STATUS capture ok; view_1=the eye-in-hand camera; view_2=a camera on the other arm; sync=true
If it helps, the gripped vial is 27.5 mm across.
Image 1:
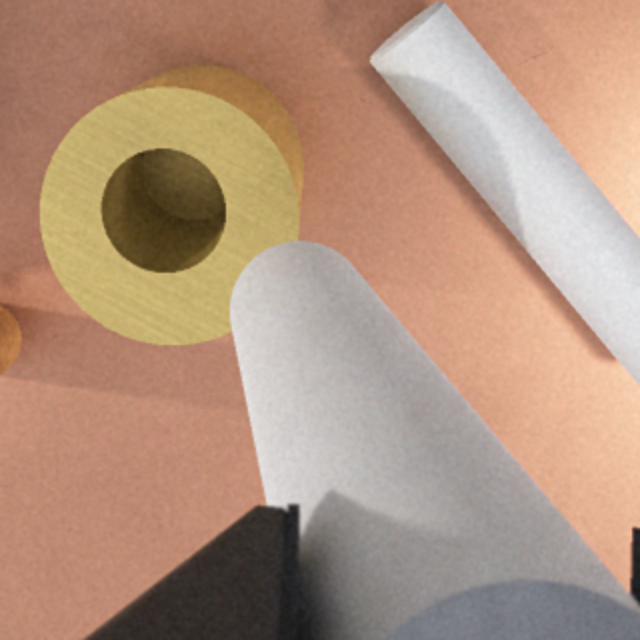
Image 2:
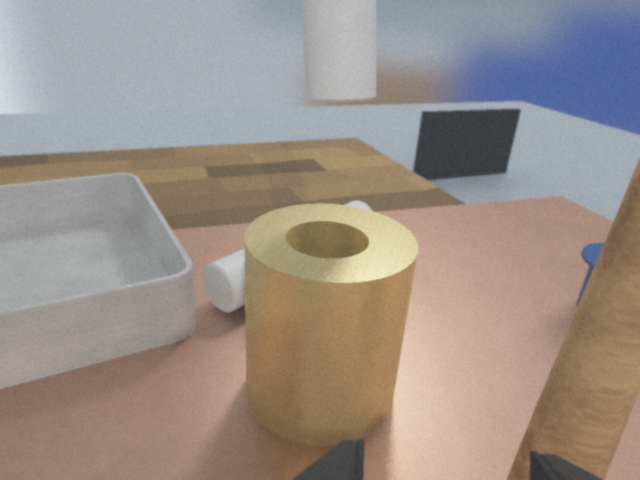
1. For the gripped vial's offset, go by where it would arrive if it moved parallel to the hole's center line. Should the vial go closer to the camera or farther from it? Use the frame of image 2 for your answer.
Closer

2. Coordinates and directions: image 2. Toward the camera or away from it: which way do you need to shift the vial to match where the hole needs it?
Toward

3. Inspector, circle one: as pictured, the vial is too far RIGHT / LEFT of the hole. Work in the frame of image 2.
Right

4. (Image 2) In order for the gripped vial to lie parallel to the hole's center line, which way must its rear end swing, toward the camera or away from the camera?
toward

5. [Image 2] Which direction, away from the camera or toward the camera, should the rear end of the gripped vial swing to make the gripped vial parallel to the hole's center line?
toward

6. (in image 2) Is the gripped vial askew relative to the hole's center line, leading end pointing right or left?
right
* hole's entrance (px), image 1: (163, 211)
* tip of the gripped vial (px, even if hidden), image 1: (298, 309)
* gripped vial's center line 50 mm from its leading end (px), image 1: (340, 395)
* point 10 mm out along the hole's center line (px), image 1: (156, 220)
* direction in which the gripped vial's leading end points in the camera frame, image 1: [-0.03, -0.04, 1.00]
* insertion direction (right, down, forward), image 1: [0.11, -0.11, 0.99]
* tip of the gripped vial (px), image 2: (340, 99)
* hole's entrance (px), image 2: (327, 238)
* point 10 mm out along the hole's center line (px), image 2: (329, 213)
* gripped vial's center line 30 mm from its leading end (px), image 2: (339, 16)
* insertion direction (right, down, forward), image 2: [-0.06, 0.89, 0.45]
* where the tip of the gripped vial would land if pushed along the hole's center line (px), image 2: (333, 202)
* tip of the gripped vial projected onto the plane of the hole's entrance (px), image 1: (302, 251)
